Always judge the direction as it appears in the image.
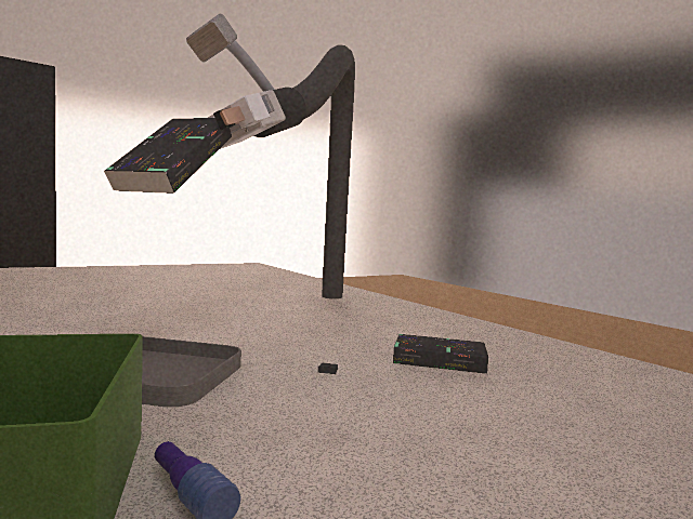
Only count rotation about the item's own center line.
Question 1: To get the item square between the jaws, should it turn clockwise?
No
